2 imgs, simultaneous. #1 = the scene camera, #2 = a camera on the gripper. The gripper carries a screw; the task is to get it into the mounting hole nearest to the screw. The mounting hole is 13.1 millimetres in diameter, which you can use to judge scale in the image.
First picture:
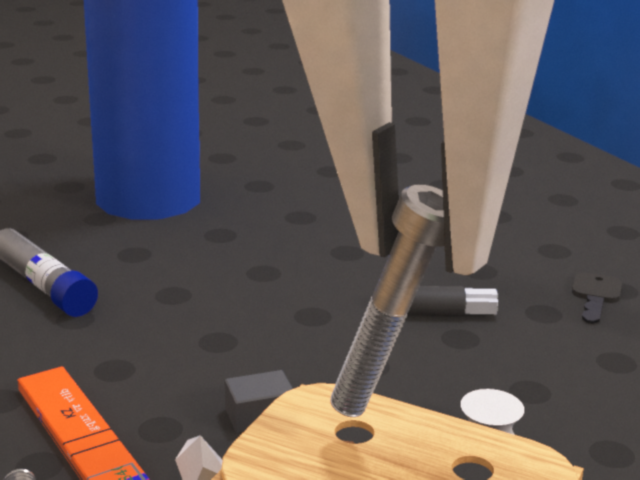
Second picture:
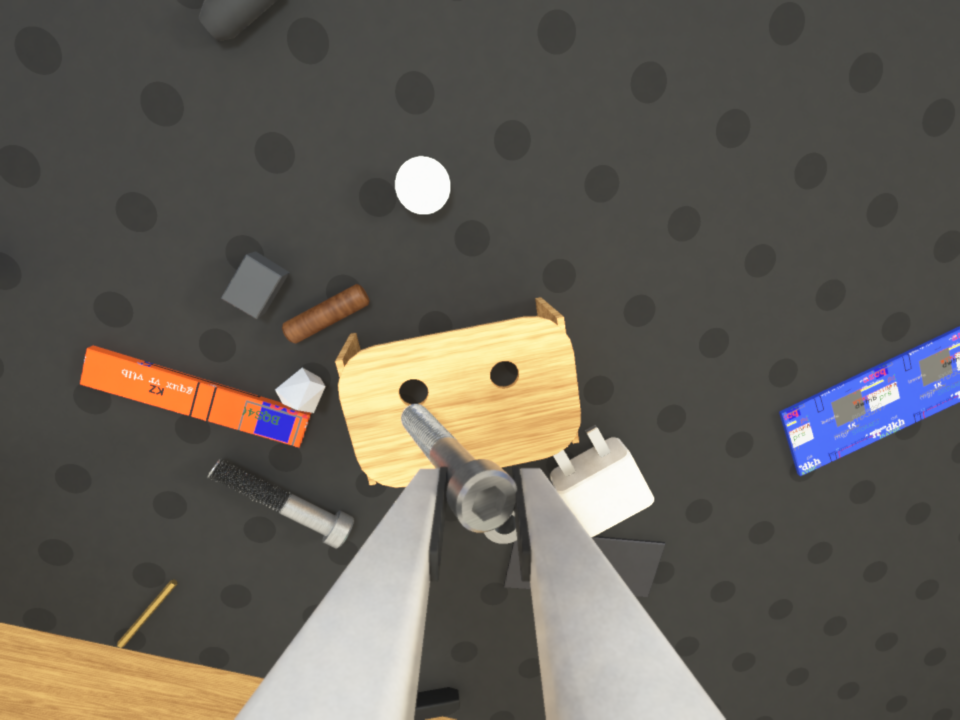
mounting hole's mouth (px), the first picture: (354, 431)
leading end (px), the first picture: (346, 405)
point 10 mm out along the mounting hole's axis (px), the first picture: (355, 406)
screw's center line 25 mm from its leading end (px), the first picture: (372, 345)
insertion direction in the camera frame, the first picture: [-0.02, 0.90, 0.44]
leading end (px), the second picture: (414, 416)
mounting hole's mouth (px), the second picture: (413, 392)
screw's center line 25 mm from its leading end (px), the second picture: (432, 437)
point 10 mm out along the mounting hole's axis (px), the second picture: (413, 401)
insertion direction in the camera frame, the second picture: [-0.10, -0.30, 0.95]
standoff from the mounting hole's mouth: 1.3 cm
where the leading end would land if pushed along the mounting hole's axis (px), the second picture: (414, 404)
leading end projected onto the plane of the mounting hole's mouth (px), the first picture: (345, 439)

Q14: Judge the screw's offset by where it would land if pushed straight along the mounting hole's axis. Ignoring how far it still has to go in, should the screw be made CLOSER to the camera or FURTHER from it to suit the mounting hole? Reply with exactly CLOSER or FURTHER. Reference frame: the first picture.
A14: FURTHER

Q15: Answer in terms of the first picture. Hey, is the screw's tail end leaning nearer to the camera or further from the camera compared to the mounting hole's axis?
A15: nearer

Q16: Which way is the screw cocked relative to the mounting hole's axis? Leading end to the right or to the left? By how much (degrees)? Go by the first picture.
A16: 16° left

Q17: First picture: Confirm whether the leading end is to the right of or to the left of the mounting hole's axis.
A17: left

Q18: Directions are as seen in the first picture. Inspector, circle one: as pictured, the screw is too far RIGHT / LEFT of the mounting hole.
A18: Left

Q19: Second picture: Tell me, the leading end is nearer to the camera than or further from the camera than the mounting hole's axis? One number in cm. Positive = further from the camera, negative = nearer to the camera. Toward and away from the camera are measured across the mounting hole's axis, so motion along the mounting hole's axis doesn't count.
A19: +0.5

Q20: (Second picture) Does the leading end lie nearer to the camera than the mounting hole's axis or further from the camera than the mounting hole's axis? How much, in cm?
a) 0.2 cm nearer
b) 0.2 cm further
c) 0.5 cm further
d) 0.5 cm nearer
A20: c
